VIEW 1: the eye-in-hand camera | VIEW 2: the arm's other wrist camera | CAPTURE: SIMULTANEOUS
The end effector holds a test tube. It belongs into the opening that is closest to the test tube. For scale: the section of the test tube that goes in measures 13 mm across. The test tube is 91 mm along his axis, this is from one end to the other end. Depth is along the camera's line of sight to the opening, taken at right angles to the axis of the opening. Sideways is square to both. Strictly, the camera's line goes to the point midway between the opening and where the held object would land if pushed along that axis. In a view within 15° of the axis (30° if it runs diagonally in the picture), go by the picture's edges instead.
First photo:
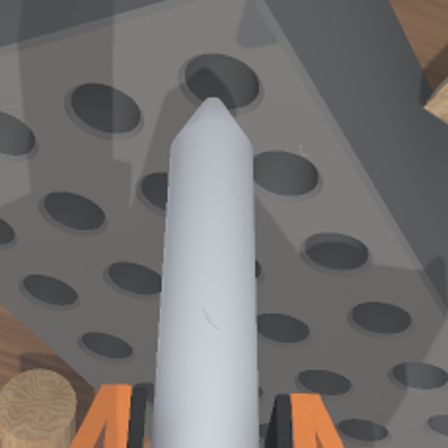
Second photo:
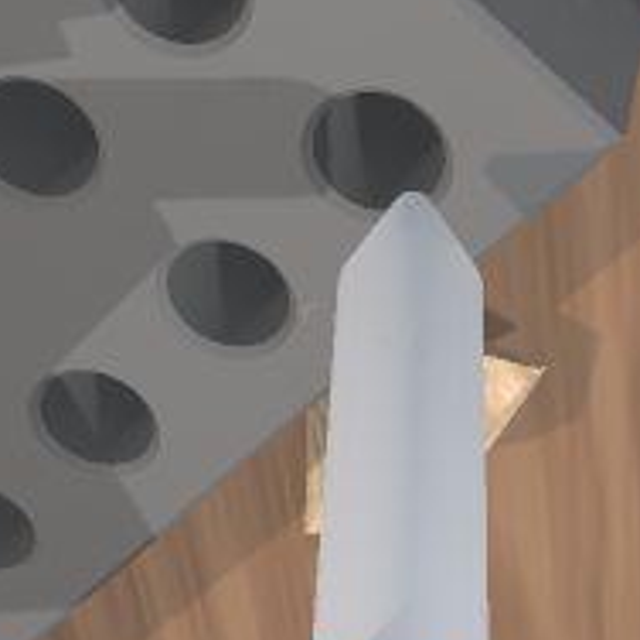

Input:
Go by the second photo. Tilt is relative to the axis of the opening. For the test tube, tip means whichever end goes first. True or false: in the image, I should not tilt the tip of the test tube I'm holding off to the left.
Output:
True

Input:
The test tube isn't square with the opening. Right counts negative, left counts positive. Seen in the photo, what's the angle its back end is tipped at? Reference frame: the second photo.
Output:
-12°

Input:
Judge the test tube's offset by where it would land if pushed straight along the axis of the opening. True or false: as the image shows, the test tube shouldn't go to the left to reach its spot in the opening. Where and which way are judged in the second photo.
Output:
False

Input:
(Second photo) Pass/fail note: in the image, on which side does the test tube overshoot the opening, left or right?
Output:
Right

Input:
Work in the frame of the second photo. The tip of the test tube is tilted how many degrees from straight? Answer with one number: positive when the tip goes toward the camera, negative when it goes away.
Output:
+5°

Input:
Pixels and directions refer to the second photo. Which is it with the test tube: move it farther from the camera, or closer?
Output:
Move it farther from the camera, 2.9 mm.

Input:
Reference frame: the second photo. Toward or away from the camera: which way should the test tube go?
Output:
Away from the camera

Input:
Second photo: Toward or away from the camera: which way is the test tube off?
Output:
Toward the camera
